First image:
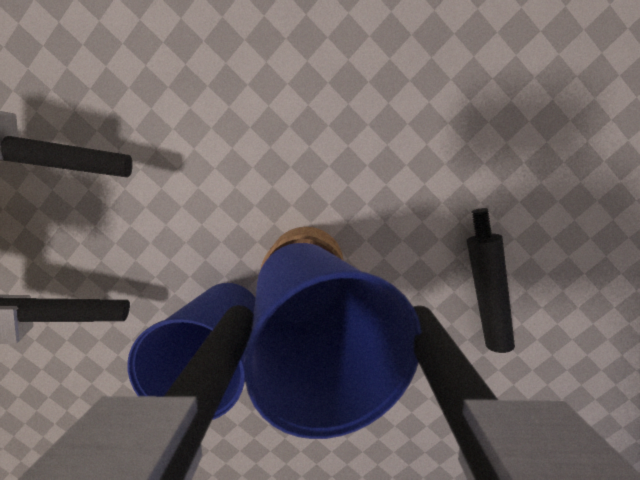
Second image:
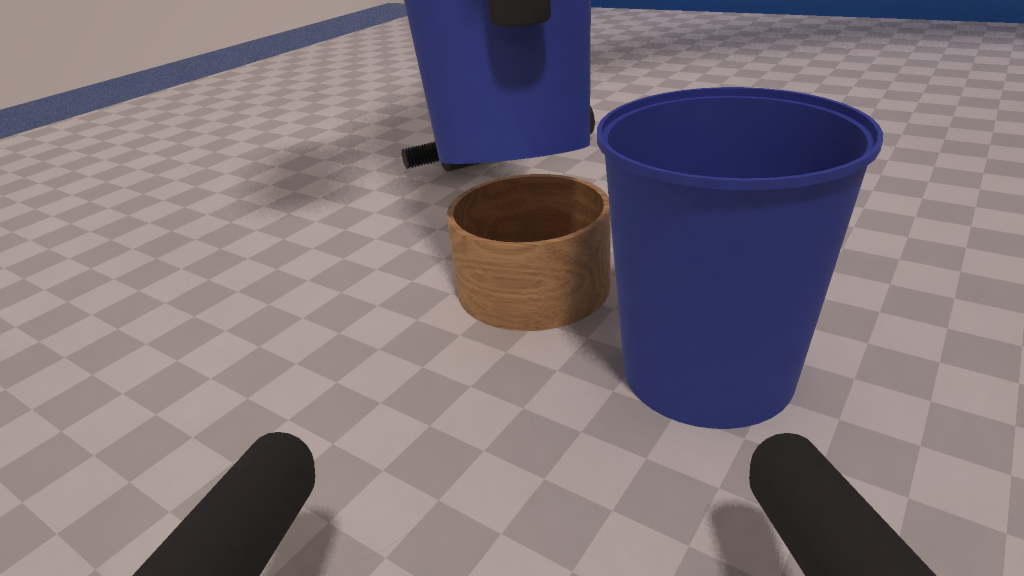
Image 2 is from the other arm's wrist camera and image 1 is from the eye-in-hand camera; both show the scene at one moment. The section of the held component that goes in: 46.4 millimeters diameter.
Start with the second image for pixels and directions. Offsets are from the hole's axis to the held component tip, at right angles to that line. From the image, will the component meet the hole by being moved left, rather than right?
No
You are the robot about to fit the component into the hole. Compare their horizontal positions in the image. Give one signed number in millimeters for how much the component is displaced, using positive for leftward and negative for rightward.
+3 mm
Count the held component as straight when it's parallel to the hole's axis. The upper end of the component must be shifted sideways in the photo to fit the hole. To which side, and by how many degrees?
Right, 2°
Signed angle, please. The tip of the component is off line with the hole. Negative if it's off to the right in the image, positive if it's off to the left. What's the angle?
-2°
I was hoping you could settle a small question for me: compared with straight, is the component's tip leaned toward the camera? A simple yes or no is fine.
Yes
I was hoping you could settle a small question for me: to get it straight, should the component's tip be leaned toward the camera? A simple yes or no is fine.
No
